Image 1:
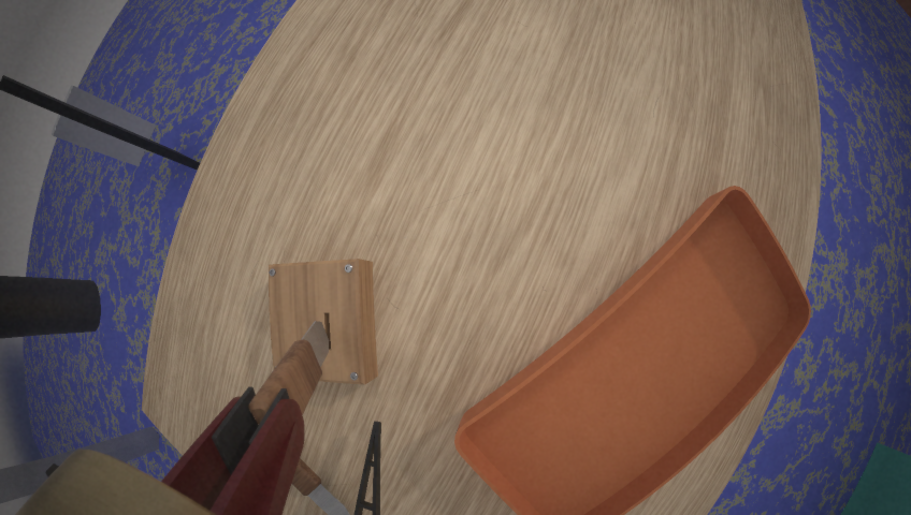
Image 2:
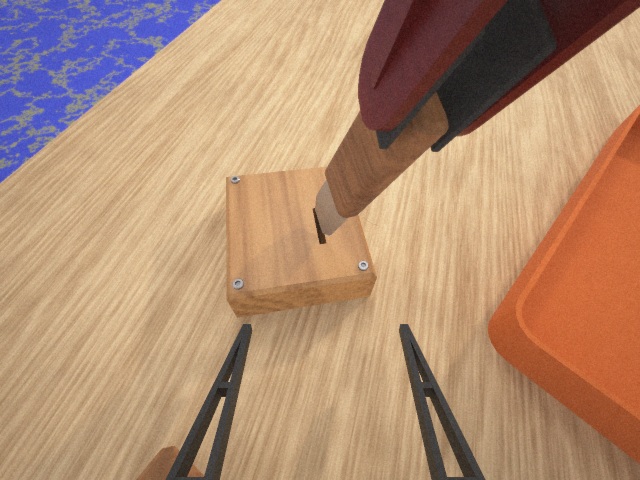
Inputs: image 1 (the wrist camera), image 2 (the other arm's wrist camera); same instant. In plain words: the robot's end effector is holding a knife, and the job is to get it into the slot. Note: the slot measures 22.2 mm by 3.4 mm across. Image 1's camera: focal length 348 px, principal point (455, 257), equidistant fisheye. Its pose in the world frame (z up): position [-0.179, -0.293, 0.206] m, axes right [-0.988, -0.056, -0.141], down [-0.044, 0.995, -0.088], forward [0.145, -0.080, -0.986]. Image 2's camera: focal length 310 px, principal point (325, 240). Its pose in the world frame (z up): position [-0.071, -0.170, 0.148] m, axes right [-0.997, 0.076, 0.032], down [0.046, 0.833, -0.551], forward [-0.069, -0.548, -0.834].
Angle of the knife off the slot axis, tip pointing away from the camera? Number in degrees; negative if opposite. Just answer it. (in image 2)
16
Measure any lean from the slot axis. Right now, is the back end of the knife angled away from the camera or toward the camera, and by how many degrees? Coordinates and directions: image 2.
Toward the camera, 16 degrees
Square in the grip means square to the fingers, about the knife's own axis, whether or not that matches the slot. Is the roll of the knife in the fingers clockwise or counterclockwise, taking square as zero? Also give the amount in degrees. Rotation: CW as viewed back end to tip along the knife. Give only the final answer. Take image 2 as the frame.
counterclockwise, 10°
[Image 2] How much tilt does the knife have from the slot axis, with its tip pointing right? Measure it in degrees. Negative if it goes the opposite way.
-15
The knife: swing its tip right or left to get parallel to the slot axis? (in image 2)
right
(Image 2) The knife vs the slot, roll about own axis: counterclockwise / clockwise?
counterclockwise
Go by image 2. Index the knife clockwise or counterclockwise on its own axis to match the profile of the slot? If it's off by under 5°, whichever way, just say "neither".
clockwise
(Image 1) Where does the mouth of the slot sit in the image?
(327, 331)
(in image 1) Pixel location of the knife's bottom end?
(324, 331)
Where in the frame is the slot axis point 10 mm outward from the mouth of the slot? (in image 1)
(319, 333)
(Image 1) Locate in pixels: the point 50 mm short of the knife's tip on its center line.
(297, 376)
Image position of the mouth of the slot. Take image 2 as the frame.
(319, 225)
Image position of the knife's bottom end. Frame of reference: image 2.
(319, 220)
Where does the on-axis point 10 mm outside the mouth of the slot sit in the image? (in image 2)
(319, 212)
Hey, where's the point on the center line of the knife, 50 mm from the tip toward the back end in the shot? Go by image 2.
(358, 170)
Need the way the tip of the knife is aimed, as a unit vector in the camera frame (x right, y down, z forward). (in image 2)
[-0.29, 0.28, 0.92]
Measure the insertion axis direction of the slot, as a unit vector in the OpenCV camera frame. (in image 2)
[-0.03, 0.55, 0.83]
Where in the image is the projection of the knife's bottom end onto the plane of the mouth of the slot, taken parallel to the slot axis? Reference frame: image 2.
(319, 224)
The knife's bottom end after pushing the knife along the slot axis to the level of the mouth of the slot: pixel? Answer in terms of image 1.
(327, 330)
